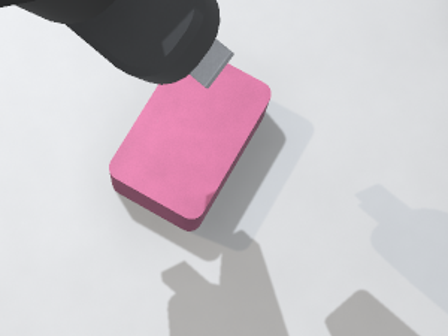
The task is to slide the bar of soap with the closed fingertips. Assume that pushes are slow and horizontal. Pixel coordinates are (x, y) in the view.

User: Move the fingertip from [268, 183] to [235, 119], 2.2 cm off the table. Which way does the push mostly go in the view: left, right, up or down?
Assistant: up

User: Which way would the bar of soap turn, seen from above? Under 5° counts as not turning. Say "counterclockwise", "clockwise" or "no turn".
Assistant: counterclockwise
